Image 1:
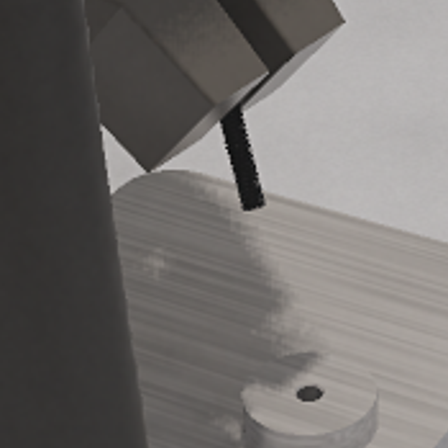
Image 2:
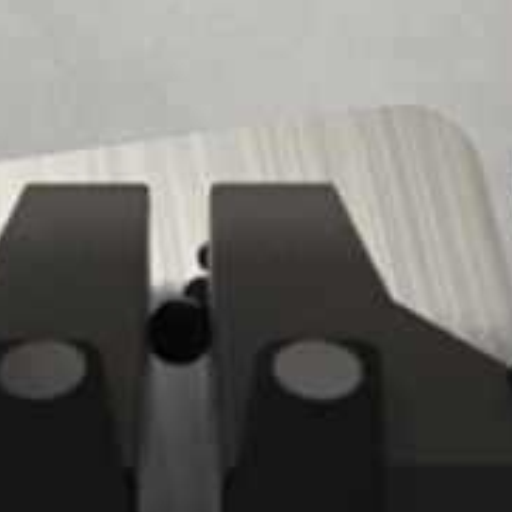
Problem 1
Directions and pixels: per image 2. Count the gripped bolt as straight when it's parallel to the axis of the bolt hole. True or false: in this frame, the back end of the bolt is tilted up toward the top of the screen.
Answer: False

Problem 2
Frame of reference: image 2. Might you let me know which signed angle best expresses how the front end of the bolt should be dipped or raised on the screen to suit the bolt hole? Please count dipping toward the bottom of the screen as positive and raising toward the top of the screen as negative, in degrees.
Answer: +19.7°

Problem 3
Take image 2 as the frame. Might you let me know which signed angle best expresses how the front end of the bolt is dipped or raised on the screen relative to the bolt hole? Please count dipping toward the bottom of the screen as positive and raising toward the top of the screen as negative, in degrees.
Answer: -19.7°

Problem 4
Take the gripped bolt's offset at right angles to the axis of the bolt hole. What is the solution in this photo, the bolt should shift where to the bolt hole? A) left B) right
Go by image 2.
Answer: B

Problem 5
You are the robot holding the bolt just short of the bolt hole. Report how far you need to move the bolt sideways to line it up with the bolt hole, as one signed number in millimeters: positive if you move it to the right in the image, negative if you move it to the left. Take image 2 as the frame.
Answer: +2 mm

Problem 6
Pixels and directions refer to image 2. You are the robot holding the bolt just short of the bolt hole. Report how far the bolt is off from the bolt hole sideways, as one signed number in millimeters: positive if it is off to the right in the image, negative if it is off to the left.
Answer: -2 mm

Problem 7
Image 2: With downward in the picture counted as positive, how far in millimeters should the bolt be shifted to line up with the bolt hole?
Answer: -8 mm

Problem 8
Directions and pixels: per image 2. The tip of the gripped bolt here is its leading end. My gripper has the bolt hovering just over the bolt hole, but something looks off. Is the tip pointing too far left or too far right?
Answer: Too far right.

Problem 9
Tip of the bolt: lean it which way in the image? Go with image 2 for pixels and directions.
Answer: Left

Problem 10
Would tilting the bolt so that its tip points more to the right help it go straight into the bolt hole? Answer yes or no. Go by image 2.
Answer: no
